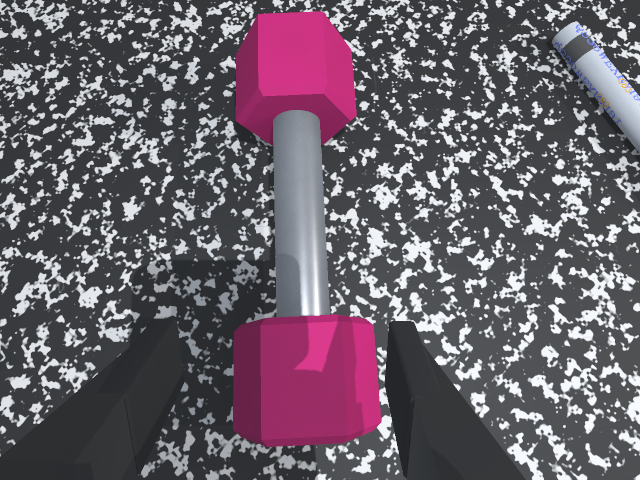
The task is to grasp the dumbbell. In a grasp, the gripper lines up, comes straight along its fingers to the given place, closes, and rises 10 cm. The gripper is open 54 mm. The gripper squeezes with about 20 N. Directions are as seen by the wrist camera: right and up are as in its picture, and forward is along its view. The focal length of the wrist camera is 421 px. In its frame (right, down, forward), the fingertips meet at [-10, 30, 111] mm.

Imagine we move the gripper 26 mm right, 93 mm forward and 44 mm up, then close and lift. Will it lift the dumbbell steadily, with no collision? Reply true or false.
false

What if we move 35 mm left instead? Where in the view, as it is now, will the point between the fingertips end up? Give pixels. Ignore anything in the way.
[150, 353]

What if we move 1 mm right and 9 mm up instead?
[287, 319]

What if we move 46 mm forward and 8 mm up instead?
[294, 299]

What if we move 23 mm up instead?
[283, 265]

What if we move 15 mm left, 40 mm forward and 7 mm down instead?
[251, 343]

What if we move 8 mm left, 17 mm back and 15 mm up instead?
[239, 306]

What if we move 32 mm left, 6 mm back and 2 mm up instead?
[152, 350]

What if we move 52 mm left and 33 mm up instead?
[85, 226]
